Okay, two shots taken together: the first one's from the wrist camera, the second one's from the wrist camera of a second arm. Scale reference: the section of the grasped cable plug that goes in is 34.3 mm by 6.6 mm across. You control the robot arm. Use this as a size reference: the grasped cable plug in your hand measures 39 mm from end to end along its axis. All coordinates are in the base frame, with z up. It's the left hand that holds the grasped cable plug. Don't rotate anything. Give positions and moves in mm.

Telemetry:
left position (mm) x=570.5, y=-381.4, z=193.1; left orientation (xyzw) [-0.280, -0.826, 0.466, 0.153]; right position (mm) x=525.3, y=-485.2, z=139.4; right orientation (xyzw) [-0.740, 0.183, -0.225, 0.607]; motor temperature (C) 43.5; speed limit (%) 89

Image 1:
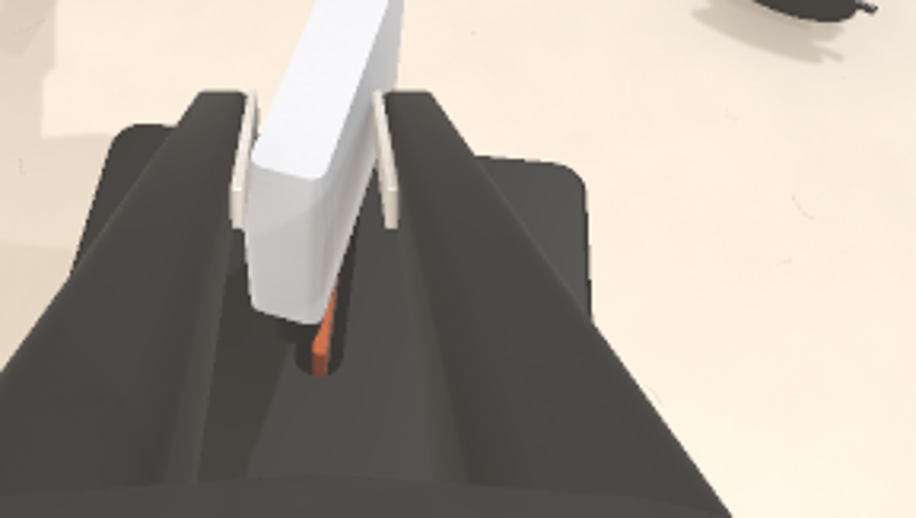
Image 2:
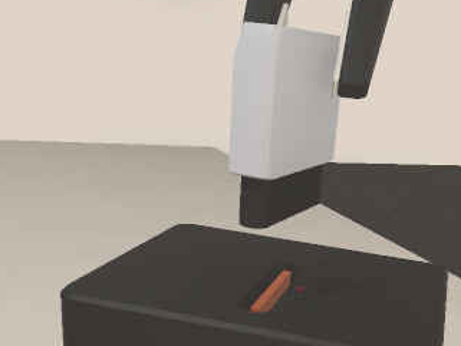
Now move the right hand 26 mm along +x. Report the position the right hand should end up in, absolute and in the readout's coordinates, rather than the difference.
x=551.3, y=-485.2, z=139.4

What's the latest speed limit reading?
89%
